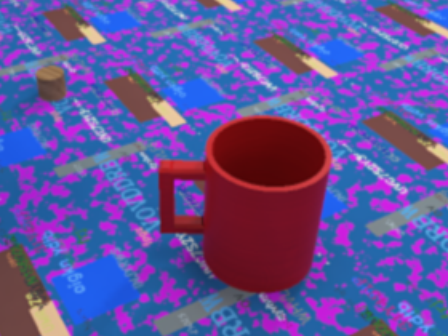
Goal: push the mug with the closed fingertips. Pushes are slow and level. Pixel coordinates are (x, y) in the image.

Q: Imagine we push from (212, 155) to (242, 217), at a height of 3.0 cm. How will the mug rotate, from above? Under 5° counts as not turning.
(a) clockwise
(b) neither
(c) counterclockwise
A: c
